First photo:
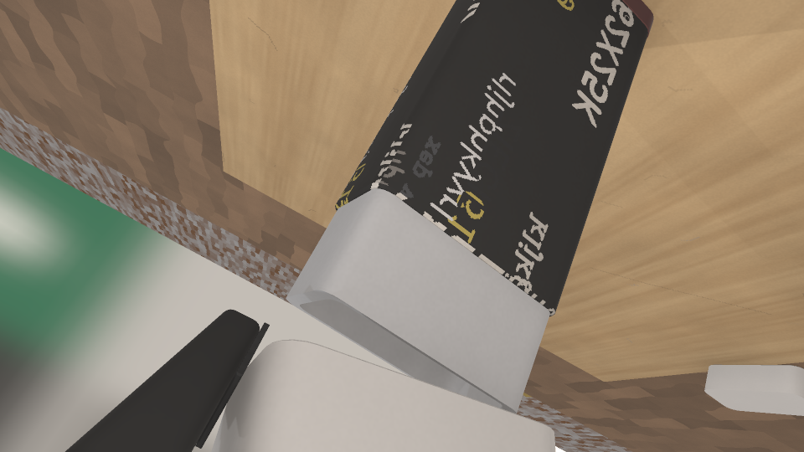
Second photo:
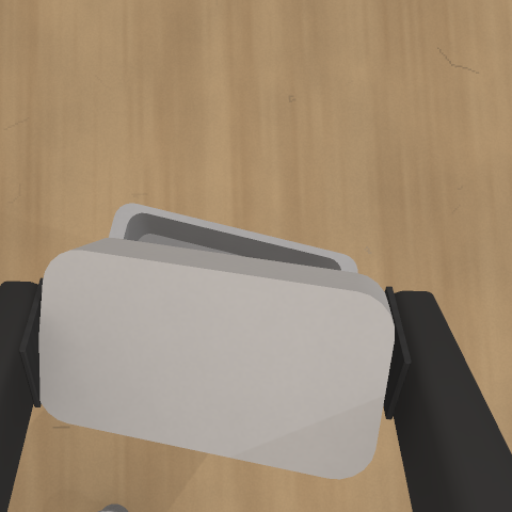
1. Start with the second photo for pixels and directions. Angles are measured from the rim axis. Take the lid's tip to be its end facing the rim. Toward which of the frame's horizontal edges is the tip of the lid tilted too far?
Toward the top edge

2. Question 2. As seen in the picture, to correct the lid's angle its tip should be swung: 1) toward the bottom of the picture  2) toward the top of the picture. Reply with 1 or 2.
1

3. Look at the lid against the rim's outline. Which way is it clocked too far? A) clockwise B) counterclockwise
B

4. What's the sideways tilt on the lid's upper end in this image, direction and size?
Left, 12.7°

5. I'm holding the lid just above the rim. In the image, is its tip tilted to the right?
Yes

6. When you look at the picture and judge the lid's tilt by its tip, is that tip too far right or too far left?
The tip is too far right.

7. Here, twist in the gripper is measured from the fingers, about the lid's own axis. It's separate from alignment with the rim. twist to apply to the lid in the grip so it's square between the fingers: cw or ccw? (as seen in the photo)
ccw

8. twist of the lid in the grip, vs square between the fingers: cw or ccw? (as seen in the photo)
cw

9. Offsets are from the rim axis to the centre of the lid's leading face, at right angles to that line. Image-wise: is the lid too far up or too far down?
Too far down

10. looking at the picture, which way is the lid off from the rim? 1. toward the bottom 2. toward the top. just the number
1

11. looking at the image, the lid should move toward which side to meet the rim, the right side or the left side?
the right side

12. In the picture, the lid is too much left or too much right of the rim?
Too much left

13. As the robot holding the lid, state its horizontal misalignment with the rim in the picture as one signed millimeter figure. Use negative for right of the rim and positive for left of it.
+1.0 mm
